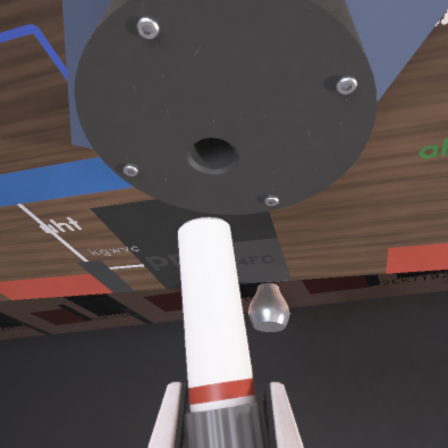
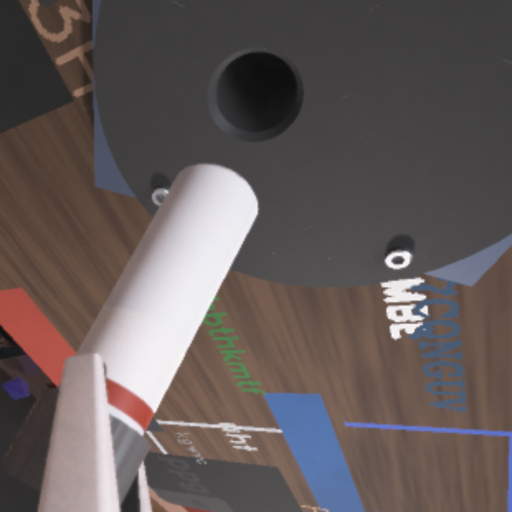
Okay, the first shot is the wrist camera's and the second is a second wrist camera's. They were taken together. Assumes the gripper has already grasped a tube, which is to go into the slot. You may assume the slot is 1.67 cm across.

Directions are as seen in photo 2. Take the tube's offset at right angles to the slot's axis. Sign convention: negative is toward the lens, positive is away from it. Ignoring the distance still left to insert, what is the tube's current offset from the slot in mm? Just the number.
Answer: -0.9

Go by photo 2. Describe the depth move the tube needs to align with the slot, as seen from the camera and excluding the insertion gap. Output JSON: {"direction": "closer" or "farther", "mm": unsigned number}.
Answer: {"direction": "farther", "mm": 0.9}

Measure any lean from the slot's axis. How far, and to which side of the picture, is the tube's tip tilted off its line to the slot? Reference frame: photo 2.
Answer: 4.5° to the right

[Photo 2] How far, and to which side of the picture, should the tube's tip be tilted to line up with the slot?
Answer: 4.5° to the left

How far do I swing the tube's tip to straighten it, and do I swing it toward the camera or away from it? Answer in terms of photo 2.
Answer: 13.8°, away from the camera

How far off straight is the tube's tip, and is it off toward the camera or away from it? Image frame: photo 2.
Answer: 13.8°, toward the camera

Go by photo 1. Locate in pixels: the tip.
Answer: (203, 227)

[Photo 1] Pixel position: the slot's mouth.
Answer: (212, 157)

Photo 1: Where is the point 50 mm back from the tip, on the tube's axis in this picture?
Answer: (225, 421)

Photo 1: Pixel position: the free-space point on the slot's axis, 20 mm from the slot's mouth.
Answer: (208, 200)

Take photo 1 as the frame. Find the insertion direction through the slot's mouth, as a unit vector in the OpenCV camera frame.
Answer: [0.05, -0.76, 0.65]

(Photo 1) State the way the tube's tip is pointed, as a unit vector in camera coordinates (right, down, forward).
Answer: [-0.13, -0.85, 0.51]

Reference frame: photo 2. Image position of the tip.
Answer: (217, 194)

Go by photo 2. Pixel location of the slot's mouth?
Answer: (253, 98)

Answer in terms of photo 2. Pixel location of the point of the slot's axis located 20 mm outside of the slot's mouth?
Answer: (227, 157)

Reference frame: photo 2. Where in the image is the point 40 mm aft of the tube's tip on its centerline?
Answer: (115, 382)

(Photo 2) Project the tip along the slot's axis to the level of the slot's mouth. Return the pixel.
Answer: (259, 95)

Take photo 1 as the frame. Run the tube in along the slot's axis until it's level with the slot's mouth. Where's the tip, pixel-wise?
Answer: (211, 154)

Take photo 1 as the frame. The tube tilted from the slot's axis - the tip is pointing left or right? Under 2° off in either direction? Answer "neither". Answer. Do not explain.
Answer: left
